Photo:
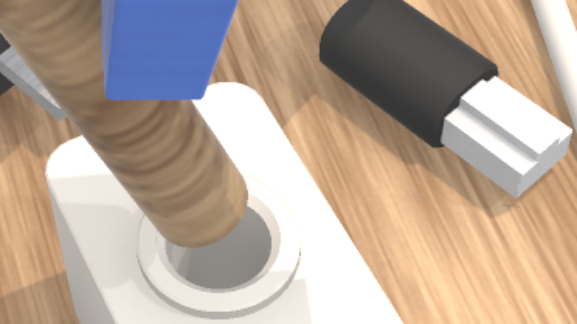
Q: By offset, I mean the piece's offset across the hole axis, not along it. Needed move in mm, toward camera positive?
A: -0.7 mm

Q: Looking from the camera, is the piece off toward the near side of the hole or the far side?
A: Near side

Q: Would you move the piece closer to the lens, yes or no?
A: No

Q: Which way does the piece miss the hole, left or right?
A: left

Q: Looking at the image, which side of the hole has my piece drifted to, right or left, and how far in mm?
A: Left, 1.9 mm

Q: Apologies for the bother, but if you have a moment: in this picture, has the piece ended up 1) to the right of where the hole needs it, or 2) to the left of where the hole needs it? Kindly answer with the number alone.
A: 2

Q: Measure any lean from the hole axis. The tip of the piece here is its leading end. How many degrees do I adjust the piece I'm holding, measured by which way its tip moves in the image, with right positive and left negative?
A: -19°

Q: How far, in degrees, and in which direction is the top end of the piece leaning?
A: 19° to the left
